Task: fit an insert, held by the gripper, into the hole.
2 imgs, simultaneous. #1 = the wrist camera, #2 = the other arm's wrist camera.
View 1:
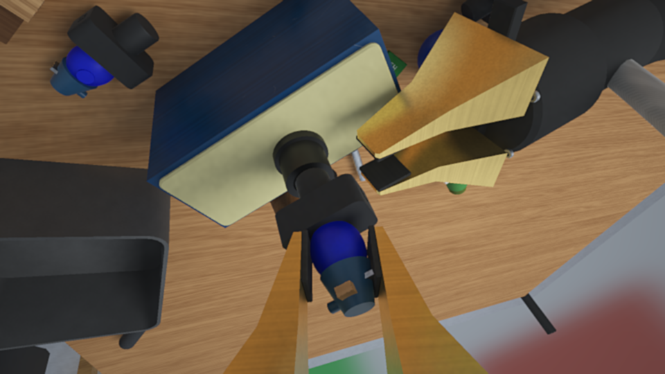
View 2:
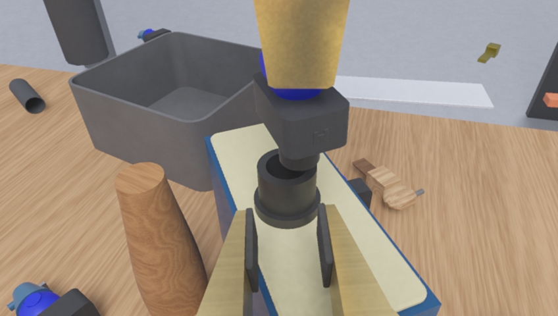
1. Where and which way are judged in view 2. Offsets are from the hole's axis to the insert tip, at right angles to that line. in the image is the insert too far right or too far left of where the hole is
too far right
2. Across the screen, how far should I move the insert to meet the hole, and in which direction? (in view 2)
4 mm to the left
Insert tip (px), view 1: (311,179)
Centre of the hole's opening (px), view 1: (310,181)
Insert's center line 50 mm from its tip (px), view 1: (352,290)
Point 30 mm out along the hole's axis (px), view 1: (330,236)
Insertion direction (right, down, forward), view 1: [-0.30, -0.71, 0.64]
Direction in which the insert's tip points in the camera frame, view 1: [-0.30, -0.73, 0.61]
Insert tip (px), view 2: (299,158)
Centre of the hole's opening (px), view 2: (286,165)
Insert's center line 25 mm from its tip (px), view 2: (297,95)
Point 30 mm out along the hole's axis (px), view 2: (286,90)
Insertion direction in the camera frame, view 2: [0.02, 0.78, 0.62]
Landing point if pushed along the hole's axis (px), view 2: (299,165)
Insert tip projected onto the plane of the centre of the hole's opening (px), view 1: (309,174)
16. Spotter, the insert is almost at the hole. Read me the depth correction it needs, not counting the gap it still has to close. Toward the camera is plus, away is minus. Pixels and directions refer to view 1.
-4 mm
